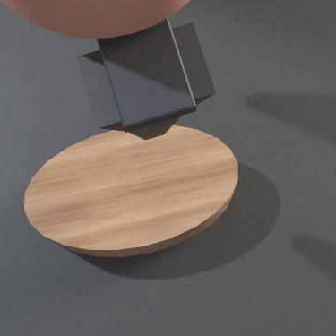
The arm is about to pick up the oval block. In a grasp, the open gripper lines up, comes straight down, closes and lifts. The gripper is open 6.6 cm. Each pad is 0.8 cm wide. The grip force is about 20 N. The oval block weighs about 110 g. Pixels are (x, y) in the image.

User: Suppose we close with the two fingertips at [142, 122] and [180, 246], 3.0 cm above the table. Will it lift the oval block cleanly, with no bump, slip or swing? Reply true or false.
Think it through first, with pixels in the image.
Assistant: Way in: clear.
The fingers overlap it by 0.8 cm from their tips.
Width at the pads: 5.7 cm
Once gripped, the pads press on it about 5° from head-on.
Weight: about 110 g
Center of mass: [134, 193], 1.5 cm horizontally from the middle of where it's gripped
The pads can hold that.
Answer: true
